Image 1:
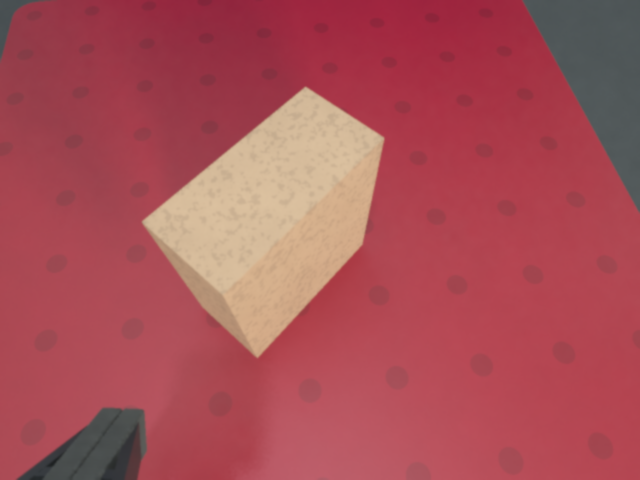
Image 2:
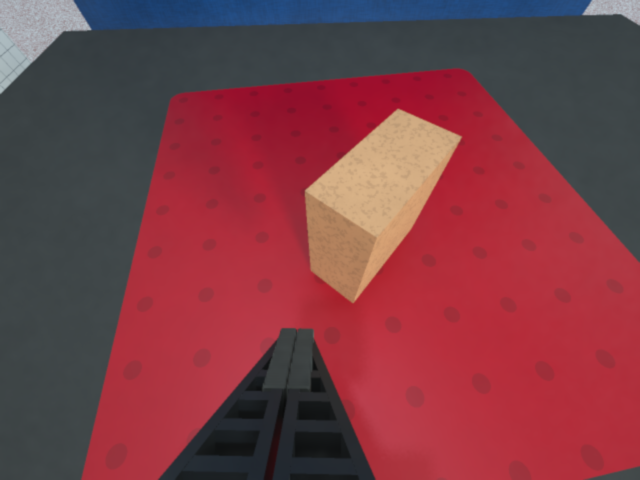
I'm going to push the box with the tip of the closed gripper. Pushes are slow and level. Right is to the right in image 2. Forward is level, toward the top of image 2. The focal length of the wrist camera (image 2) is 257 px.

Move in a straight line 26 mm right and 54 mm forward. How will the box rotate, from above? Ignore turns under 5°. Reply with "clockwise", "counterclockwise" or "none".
none
